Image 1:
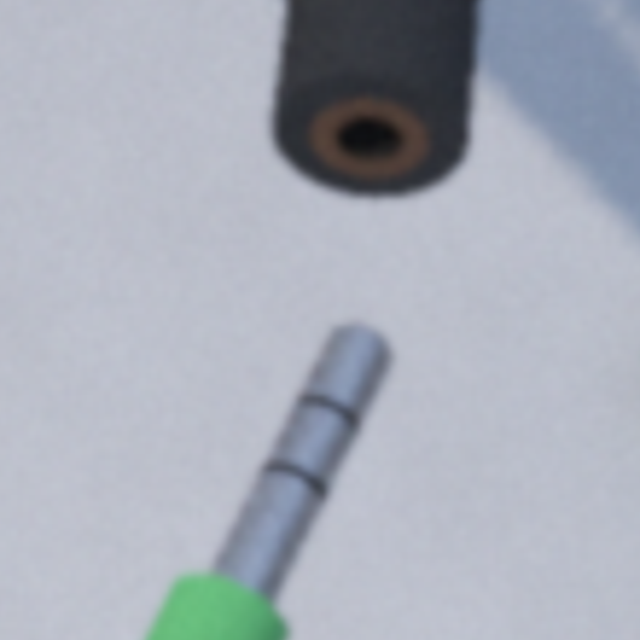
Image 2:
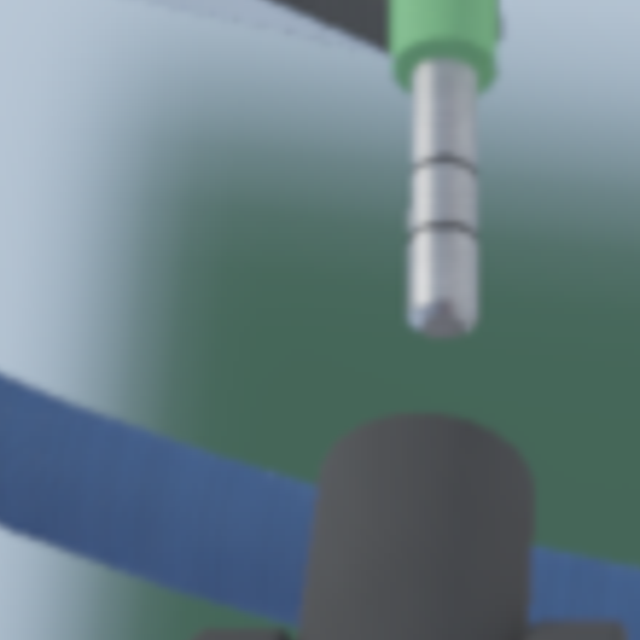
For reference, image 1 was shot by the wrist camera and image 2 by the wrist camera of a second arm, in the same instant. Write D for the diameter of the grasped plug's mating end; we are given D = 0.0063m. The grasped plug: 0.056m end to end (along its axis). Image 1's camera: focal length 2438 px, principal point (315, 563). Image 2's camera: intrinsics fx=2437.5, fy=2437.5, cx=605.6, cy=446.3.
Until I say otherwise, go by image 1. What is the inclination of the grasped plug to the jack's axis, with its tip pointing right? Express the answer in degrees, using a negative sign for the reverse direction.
17.6
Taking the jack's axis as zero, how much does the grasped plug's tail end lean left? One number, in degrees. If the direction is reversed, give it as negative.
17.6
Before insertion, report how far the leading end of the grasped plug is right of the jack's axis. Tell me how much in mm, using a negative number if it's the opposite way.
1.5
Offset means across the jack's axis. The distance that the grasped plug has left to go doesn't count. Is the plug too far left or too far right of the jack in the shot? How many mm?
Right, 1.5 mm
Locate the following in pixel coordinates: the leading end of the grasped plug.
(365, 339)
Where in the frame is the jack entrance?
(369, 139)
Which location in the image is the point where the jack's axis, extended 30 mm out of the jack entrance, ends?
(342, 403)
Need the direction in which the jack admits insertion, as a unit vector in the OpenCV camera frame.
[0.09, -0.87, 0.49]
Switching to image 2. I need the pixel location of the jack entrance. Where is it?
(427, 487)
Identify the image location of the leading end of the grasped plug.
(443, 326)
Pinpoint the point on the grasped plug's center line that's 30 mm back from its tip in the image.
(445, 70)
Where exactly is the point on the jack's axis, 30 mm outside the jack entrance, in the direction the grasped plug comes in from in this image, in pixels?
(446, 266)
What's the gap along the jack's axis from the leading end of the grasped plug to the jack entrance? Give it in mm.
23.0 mm
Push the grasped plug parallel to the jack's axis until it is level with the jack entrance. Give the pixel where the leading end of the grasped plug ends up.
(428, 499)
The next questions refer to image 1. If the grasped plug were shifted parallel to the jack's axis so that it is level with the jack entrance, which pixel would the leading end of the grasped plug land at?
(385, 139)
